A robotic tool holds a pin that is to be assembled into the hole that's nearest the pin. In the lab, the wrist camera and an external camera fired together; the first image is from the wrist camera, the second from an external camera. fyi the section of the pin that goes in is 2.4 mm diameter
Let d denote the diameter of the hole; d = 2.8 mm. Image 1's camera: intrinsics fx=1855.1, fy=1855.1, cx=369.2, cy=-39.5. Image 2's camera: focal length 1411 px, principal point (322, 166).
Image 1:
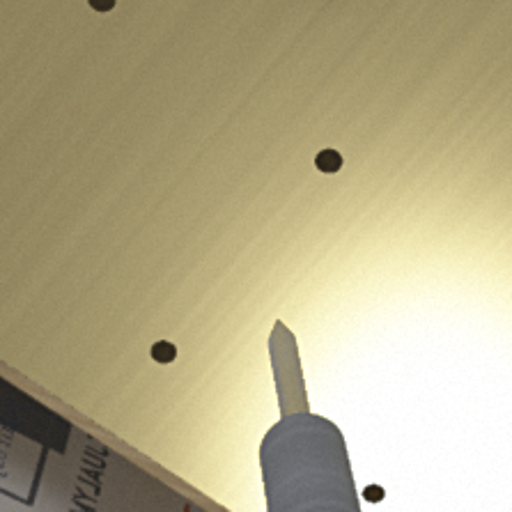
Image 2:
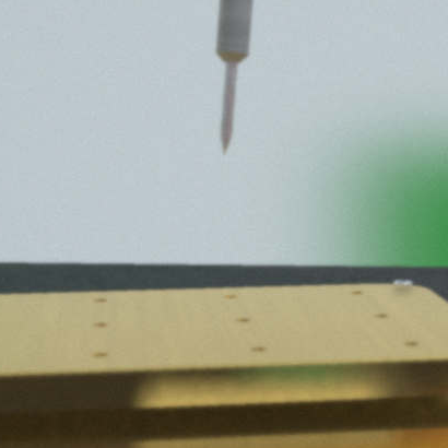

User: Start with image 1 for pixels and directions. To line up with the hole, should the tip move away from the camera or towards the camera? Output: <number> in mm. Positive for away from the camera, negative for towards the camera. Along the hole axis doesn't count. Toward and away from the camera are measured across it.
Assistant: 1.0
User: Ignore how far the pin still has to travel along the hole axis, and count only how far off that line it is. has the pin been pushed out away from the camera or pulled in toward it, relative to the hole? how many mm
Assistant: pulled in toward the camera, 1.0 mm
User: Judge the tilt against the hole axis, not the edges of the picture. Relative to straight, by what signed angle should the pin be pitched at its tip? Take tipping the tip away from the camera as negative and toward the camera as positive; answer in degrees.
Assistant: +2°
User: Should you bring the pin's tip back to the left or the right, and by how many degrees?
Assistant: The right, 8°
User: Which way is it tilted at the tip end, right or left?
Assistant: left
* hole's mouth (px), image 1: (328, 161)
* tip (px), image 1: (277, 320)
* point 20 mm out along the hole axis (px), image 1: (324, 257)
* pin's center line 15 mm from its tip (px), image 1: (296, 417)
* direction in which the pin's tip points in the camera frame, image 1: [-0.14, -0.30, 0.94]
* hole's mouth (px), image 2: (243, 320)
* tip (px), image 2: (224, 153)
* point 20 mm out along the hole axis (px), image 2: (242, 219)
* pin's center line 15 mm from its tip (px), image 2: (230, 77)
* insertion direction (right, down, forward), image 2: [0.00, 1.00, 0.08]
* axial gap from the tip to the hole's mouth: 33.1 mm
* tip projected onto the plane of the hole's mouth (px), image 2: (226, 322)
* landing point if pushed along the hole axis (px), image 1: (293, 149)
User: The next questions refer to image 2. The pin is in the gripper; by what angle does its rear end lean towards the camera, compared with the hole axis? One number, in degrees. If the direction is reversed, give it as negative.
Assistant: -7
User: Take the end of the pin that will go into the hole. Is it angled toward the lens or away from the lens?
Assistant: Toward the lens
